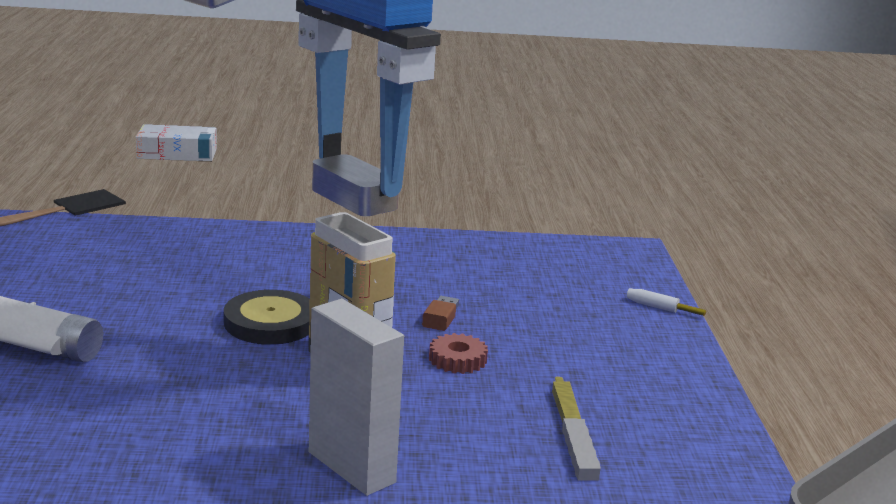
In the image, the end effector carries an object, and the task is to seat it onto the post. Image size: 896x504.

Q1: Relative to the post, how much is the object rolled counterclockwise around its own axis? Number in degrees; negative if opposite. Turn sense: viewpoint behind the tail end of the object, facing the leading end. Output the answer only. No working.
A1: 0
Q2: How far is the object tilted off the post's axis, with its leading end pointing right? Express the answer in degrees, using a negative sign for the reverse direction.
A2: 0
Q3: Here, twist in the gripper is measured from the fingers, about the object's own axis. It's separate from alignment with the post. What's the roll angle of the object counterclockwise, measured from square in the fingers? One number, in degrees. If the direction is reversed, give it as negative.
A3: 0
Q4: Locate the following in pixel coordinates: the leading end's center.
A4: (354, 198)
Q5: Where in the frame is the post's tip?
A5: (353, 228)
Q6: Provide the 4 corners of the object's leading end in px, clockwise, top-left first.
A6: (308, 188), (346, 181), (402, 209), (363, 218)
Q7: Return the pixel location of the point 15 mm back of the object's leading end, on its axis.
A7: (355, 171)
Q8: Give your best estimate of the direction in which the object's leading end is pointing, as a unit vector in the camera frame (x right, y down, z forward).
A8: [-0.06, 0.92, 0.39]
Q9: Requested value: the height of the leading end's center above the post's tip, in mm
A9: 16 mm
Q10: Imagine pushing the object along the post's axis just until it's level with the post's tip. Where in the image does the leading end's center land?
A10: (353, 228)
